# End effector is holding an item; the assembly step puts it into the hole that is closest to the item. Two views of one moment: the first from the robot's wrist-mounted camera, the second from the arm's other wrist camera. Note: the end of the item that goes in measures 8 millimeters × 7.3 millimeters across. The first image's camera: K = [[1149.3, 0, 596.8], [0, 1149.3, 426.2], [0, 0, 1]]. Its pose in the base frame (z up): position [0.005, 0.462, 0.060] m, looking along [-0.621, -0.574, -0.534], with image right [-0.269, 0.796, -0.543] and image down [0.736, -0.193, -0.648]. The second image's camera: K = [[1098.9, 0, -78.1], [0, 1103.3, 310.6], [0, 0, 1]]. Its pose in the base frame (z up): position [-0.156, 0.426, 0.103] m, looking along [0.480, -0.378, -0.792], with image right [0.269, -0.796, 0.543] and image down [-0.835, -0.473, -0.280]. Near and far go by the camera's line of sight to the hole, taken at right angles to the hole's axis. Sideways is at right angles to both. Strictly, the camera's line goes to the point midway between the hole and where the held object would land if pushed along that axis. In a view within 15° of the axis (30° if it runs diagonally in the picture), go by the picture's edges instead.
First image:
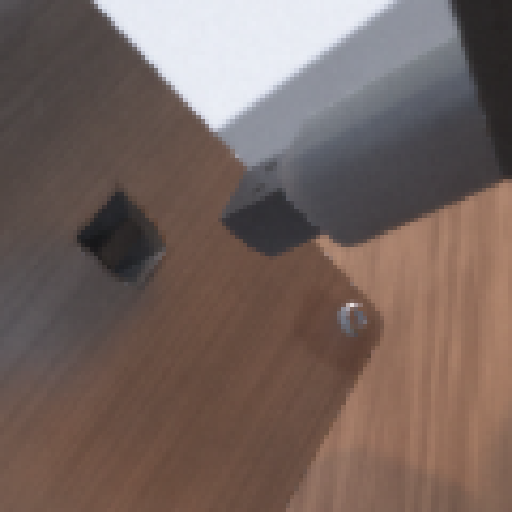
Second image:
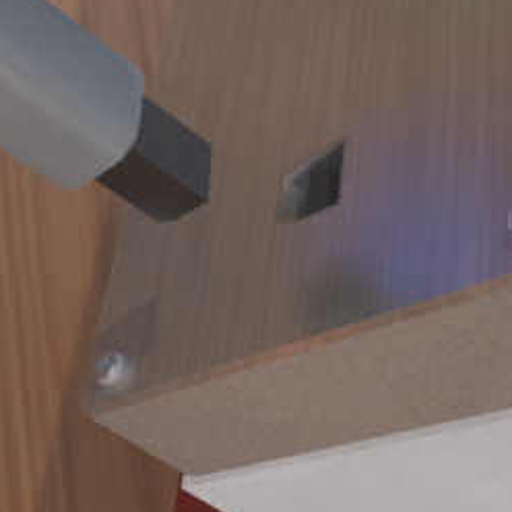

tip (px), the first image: (256, 218)
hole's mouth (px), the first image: (126, 240)
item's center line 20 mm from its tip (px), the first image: (383, 155)
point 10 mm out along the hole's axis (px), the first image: (179, 212)
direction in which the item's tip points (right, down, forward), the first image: [-0.80, 0.21, 0.56]
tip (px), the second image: (186, 189)
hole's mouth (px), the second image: (310, 185)
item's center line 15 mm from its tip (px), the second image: (83, 117)
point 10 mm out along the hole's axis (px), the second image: (248, 136)
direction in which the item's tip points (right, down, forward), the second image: [0.80, 0.45, 0.39]
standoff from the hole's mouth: 11.9 mm
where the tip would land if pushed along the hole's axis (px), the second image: (260, 243)
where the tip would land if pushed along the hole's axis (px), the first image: (191, 249)
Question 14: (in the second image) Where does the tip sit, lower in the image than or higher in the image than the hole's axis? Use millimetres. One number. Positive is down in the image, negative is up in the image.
+8.3
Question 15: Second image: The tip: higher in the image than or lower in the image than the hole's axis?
lower
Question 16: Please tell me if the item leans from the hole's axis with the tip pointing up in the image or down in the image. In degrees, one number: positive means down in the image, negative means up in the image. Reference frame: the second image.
-1
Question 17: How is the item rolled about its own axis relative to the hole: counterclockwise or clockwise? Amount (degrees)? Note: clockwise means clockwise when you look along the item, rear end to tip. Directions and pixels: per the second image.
6° counterclockwise
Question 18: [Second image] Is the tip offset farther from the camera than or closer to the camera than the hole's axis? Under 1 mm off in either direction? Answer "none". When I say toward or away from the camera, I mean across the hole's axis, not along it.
none
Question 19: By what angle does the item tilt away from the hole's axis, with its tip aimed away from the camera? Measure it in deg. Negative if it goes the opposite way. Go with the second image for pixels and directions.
+1
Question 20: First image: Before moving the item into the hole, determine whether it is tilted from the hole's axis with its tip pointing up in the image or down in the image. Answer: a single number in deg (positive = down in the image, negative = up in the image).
0
